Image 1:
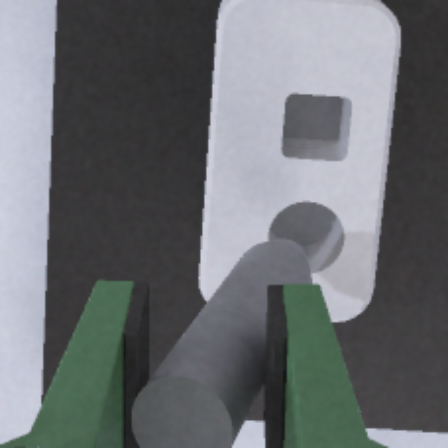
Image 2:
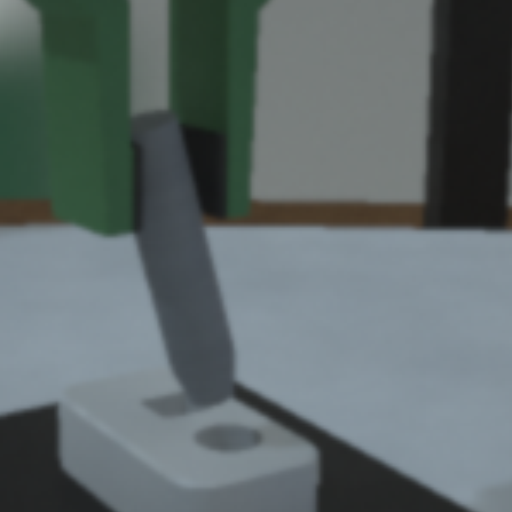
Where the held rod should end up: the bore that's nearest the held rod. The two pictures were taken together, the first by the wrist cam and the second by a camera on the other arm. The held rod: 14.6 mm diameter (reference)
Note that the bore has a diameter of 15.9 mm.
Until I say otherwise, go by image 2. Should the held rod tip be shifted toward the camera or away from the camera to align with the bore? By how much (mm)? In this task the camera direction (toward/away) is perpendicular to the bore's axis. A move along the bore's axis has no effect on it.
away, 3.6 mm

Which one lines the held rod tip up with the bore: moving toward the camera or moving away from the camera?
away

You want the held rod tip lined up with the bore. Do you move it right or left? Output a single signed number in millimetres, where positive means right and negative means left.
3.7

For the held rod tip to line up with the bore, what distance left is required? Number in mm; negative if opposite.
-3.7

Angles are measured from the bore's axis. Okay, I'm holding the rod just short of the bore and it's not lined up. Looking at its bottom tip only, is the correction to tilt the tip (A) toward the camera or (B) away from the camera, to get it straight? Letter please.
A

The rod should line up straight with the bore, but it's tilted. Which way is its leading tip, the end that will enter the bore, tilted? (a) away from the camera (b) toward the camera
a

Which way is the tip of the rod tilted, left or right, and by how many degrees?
Right, 13 degrees

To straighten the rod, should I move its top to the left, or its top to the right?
Top to the right
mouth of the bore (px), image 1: [306, 238]
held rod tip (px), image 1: [284, 262]
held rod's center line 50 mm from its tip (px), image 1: [211, 379]
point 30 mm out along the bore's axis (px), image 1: [317, 298]
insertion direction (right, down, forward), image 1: [-0.01, -0.21, 0.98]
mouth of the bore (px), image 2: [228, 437]
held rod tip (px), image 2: [212, 395]
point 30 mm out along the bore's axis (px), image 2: [229, 311]
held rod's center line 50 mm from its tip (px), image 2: [157, 187]
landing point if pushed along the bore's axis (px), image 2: [211, 443]
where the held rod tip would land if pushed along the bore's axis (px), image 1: [281, 241]
